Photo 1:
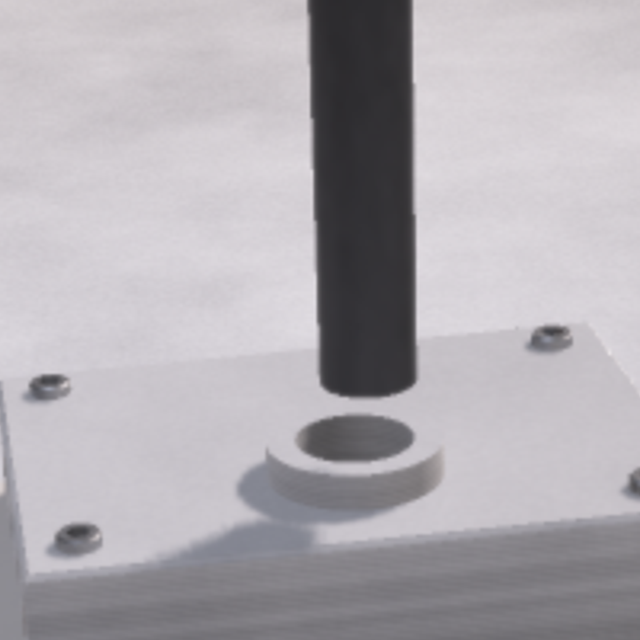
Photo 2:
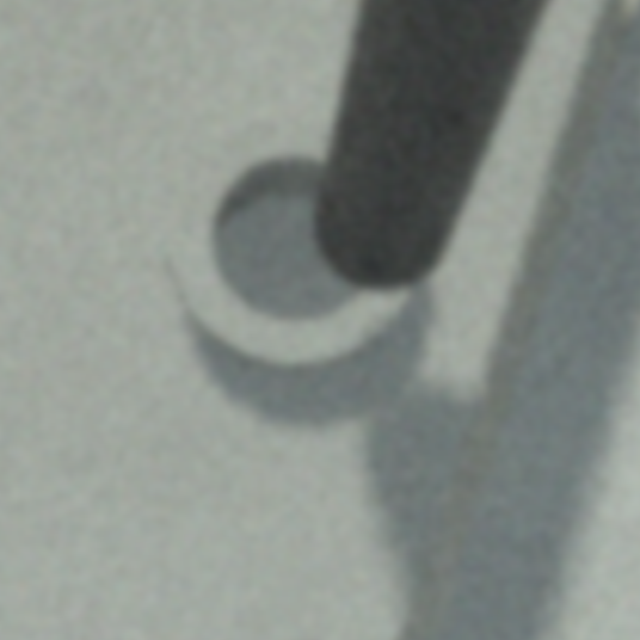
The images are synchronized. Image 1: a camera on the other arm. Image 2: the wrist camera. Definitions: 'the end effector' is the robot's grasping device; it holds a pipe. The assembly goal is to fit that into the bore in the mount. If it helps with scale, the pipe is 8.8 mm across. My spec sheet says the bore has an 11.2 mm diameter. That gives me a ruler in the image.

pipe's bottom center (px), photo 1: x=368, y=379
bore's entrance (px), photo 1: x=354, y=438
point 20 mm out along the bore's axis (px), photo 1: x=349, y=234
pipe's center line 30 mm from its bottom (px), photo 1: x=361, y=52
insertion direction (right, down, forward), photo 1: [0.07, 0.89, 0.44]
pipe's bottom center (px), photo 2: x=382, y=224
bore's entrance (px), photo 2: x=295, y=238
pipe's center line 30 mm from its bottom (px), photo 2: x=427, y=78
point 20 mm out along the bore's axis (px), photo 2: x=312, y=152
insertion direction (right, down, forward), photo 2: [0.00, 0.10, 0.99]
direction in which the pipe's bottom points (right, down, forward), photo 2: [0.00, 0.10, 0.99]
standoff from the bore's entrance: 7.9 mm
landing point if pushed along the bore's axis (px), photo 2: x=373, y=255
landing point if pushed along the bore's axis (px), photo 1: x=369, y=460
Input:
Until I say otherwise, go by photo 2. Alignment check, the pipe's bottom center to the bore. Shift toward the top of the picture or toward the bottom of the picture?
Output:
up
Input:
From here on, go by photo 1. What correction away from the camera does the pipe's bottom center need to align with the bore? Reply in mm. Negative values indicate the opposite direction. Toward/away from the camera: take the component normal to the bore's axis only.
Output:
5.0
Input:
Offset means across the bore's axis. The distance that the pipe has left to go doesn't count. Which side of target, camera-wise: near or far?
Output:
Near.
